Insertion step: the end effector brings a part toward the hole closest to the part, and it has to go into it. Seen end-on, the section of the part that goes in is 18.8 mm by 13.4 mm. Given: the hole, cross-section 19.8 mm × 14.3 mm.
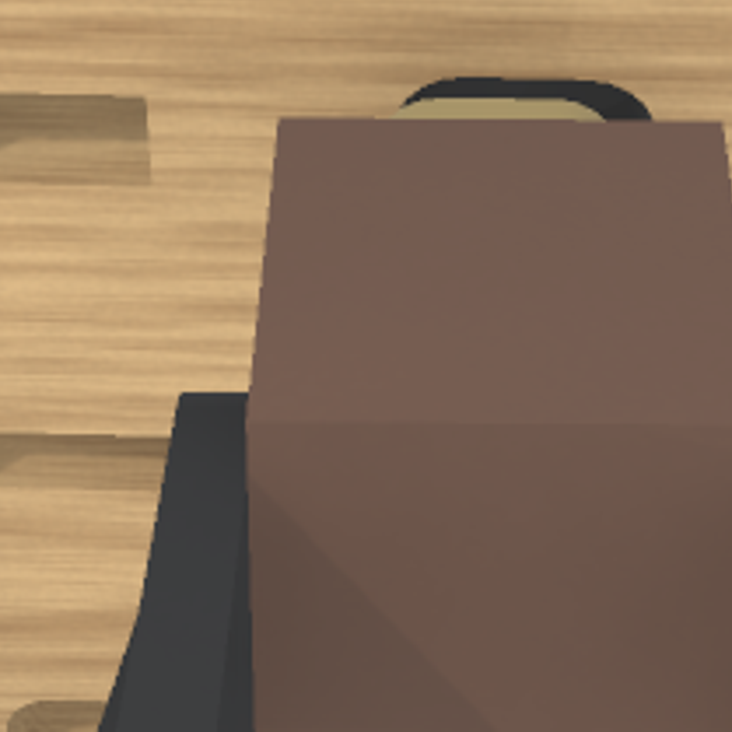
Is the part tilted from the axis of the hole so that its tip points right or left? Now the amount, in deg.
left, 1 deg

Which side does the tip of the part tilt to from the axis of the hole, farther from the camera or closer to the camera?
farther

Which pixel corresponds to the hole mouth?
(524, 151)

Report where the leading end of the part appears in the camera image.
(495, 171)

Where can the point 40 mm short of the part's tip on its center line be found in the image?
(502, 545)

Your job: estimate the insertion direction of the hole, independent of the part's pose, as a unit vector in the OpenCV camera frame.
[0.03, -0.55, 0.84]

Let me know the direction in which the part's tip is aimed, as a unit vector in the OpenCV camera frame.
[0.00, -0.43, 0.90]

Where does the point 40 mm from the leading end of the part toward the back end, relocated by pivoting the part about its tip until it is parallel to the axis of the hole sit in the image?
(484, 608)

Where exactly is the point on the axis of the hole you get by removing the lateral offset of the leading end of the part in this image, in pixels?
(523, 179)

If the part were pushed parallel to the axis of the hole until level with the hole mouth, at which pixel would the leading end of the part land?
(496, 142)

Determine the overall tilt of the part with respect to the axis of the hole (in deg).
8 deg

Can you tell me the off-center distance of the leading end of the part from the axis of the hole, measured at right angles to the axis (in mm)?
2.2 mm
